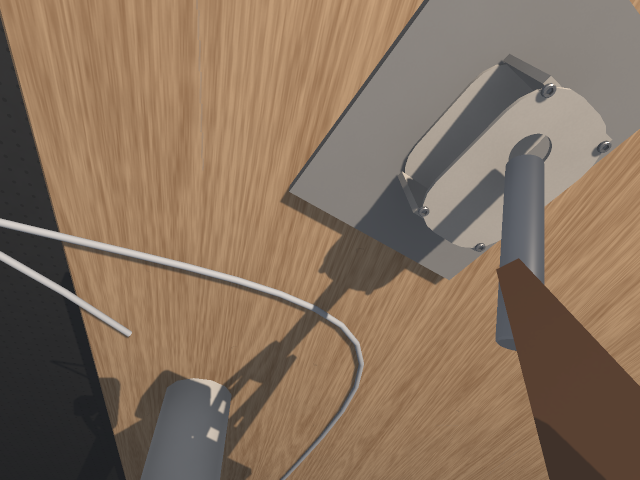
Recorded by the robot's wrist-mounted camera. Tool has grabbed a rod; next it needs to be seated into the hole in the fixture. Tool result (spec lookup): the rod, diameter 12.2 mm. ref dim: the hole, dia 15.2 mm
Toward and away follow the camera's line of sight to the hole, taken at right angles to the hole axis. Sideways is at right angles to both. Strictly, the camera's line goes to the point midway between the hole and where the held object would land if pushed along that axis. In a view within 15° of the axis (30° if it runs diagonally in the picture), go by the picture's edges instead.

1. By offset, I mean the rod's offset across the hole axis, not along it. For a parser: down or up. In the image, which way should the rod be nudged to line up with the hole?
up
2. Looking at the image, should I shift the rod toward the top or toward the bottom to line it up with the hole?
Shift it toward the top of the image.
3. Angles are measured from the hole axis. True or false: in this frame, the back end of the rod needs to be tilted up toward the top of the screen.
True
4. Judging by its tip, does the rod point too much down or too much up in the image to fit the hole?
up
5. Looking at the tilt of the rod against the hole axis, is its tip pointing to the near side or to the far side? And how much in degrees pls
far side, 1.0°
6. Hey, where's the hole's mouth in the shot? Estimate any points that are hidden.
(529, 153)
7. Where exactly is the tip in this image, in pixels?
(524, 165)
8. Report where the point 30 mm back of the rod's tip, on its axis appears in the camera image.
(522, 235)
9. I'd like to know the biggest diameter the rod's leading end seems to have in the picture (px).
35 px
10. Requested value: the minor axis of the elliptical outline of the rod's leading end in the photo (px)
20 px
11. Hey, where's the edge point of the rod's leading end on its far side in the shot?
(532, 173)
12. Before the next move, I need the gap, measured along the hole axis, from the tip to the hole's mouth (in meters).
0.004 m
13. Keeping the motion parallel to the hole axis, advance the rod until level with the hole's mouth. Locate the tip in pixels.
(519, 159)
